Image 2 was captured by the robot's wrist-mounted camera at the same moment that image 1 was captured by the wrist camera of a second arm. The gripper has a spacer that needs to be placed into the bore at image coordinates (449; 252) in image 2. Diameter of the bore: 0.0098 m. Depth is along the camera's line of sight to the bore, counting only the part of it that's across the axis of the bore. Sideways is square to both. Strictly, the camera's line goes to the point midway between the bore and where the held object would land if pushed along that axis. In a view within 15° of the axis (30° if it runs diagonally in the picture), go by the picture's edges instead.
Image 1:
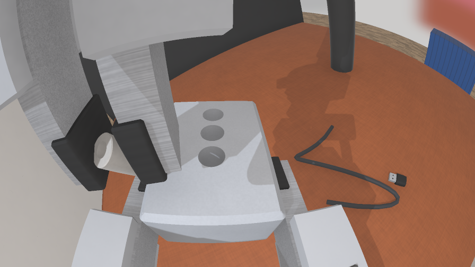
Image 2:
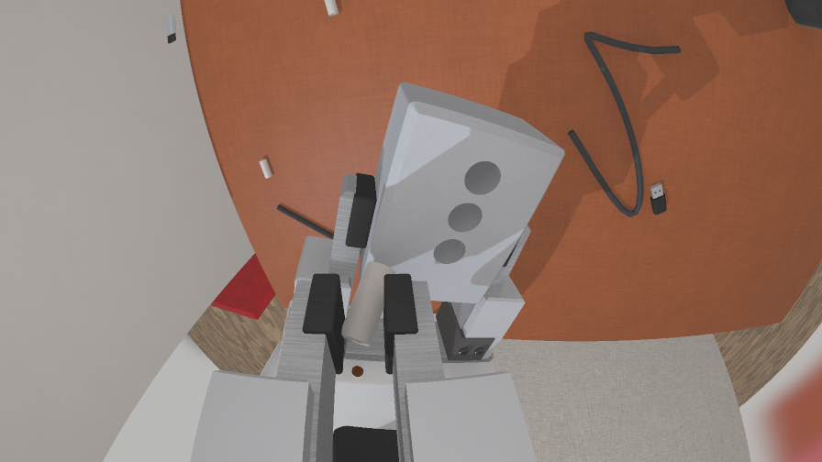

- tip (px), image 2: [381, 269]
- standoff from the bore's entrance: 3 mm
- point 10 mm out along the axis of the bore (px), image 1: [209, 135]
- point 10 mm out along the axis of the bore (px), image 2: [457, 276]
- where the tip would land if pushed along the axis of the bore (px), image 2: [380, 261]
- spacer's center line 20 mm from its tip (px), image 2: [356, 335]
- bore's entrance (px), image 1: [211, 156]
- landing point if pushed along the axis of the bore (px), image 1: [156, 171]
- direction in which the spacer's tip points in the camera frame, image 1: [0.19, 0.32, 0.93]
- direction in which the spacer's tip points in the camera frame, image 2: [0.29, -0.83, 0.48]
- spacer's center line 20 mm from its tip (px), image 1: [106, 151]
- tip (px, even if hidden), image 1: [153, 166]
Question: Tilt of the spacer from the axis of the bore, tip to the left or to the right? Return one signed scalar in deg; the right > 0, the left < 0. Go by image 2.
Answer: 25.9
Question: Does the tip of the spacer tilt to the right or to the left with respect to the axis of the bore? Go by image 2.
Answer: right
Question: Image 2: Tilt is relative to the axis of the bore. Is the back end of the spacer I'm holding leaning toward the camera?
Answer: No.
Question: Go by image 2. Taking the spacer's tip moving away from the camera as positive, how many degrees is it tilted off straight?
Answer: -19.3°
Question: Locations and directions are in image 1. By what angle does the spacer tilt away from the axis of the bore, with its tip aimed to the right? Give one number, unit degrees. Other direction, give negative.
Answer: 24.4
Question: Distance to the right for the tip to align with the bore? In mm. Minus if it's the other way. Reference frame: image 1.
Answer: 20
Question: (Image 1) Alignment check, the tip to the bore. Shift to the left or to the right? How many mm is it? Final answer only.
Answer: right, 20 mm
